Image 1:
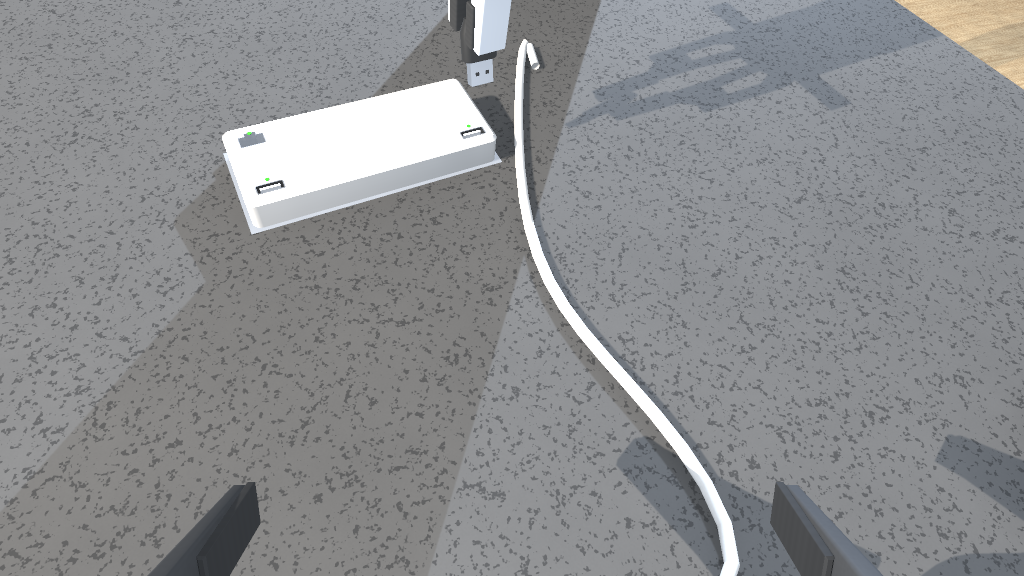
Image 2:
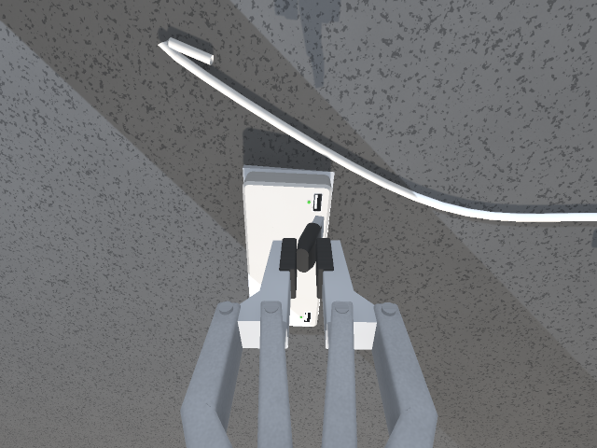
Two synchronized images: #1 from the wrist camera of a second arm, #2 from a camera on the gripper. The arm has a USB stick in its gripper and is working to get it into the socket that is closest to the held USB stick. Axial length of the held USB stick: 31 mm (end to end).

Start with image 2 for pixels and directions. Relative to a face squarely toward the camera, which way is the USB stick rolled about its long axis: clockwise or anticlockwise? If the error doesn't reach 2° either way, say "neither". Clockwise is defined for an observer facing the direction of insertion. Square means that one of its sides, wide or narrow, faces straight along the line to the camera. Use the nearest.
anticlockwise

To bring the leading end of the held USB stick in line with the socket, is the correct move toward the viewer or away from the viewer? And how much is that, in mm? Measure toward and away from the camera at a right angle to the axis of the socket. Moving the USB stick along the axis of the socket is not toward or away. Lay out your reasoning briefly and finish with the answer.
Image 2: leading end at (319, 225), socket at (317, 202)
Image 1: leading end at (480, 82), socket at (472, 132)
Let g be the gap along the axis, d the offset away from image 2's camera, and s the offset to the right in image 2
s ≈ 0.3 mm
In image 2 it looks 12.2 mm out along the axis: 0.48 g + 0.88 d = 12.2
In image 1 it looks 23.9 mm out along the axis: 0.75 g - 0.38 d - 0.55 s = 23.9
Solving: g = 30.6 mm, d = -2.9 mm
So: away, 2.9 mm

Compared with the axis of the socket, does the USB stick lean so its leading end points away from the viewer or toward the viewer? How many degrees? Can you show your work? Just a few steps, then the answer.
Leading end at (319, 225)
30 mm back along its center line: (303, 259)
If it were straight, that would be at (322, 263)
The difference has a component of 3.2 px toward the viewer
At about 1.76 px/mm, that's 3.2 / 1.76 = 1.8 mm
Its tail end leans asin(1.8 / 30) = 3° that way, so its leading end points away from the viewer
So: away, 3°
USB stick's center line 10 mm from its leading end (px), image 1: (479, 62)
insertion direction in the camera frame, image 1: [-0.10, 0.57, 0.81]
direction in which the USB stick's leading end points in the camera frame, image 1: [0.01, 0.77, 0.64]
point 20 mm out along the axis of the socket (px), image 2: (318, 219)
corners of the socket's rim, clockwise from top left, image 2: (314, 193), (322, 193), (320, 211), (312, 211)
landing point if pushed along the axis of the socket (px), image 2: (317, 198)
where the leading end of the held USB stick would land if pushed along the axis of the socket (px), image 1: (477, 131)
